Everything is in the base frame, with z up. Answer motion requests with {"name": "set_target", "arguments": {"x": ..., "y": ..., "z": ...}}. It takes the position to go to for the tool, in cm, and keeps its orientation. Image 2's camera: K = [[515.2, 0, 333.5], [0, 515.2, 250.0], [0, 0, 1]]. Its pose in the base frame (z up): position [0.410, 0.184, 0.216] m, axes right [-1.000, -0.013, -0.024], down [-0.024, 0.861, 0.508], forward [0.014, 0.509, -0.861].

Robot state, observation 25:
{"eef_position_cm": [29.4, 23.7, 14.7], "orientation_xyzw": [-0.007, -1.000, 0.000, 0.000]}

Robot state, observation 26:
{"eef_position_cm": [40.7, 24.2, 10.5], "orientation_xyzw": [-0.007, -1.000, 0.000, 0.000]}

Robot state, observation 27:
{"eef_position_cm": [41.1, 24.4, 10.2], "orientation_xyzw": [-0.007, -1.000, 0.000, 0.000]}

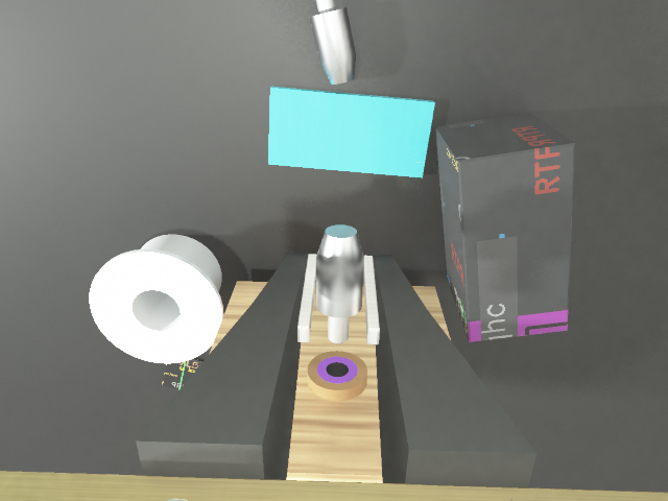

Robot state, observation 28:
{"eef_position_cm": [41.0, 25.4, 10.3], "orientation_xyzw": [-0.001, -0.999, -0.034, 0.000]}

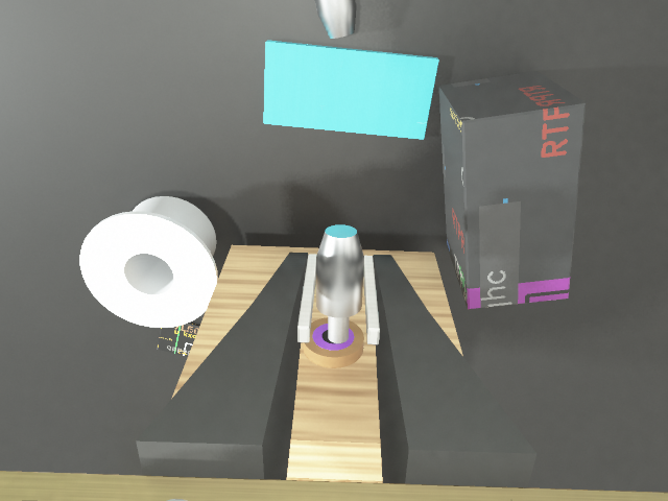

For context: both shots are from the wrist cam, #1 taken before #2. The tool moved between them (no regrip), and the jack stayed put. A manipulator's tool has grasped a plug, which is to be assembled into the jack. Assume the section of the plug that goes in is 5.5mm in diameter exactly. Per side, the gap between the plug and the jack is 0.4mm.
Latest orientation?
[-0.001, -0.999, -0.034, 0.000]
